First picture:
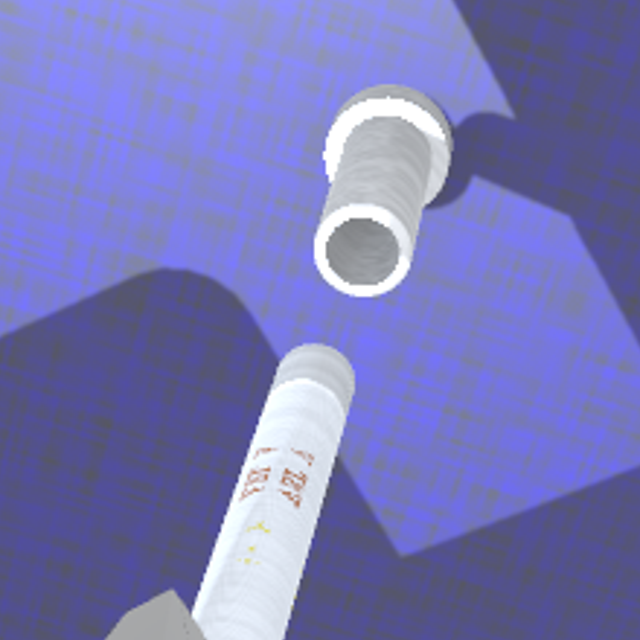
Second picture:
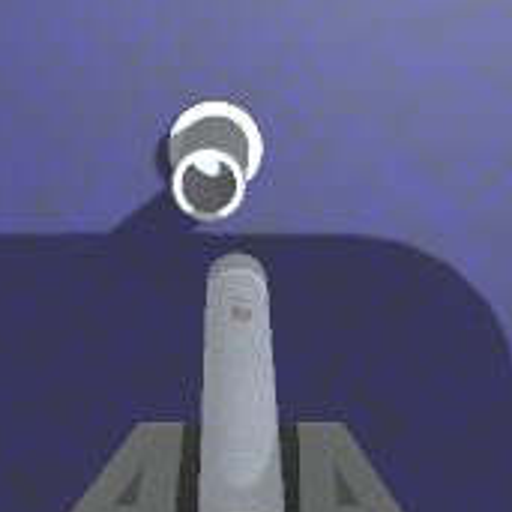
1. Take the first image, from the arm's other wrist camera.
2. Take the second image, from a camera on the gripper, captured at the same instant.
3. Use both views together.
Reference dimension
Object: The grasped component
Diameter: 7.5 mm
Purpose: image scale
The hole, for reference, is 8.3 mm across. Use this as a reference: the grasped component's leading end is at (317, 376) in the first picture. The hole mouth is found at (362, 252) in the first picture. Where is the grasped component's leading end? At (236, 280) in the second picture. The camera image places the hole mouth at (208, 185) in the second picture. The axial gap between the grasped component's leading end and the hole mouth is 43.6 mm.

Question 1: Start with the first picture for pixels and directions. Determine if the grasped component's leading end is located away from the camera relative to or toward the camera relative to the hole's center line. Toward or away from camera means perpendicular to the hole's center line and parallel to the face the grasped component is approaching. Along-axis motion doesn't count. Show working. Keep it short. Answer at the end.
The first picture: leading end at (317, 376), hole at (362, 252)
The second picture: leading end at (236, 280), hole at (208, 185)
Let g be the gap along the axis, d the offset away from the first picture's camera, and s the offset to the right in the first picture
s ≈ -1.2 mm
In the first picture it looks 12.3 mm out along the axis: 0.4 g + 0.92 d = 12.3
In the second picture it looks 11.1 mm out along the axis: 0.21 g - 0.53 d + 0.82 s = 11.1
Solving: g = 43.5 mm, d = -5.6 mm
So: toward
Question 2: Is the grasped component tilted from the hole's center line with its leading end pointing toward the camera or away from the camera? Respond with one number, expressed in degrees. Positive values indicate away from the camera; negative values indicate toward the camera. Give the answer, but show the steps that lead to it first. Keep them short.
Leading end at (317, 376)
30 mm back along its center line: (270, 522)
If it were straight, that would be at (275, 530)
The difference has a component of 6.3 px toward the camera
At about 10.18 px/mm, that's 6.3 / 10.18 = 0.6 mm
Its tail end leans asin(0.6 / 30) = 1° that way, so its leading end points away from the camera
So: +1
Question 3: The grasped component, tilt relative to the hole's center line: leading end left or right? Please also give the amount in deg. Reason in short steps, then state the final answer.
Leading end at (317, 376)
30 mm back along its center line: (270, 522)
If it were straight, that would be at (275, 530)
The difference has a component of 7.0 px left
At about 11.76 px/mm, that's 7.0 / 11.76 = 0.6 mm
Its tail end leans asin(0.6 / 30) = 1° that way, so its leading end points right
So: 1° right
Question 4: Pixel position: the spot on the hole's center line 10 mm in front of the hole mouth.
(352, 289)
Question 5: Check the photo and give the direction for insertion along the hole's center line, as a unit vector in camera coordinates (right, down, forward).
[0.14, -0.54, 0.83]
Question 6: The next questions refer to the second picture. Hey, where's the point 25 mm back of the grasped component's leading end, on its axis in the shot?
(237, 335)
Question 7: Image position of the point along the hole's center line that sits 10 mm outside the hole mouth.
(206, 199)
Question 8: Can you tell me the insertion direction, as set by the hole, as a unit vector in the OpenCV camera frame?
[0.00, -0.33, 0.94]
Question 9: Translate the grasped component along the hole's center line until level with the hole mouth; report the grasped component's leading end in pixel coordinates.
(243, 205)
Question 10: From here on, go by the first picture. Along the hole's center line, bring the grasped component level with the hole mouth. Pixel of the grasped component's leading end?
(364, 201)
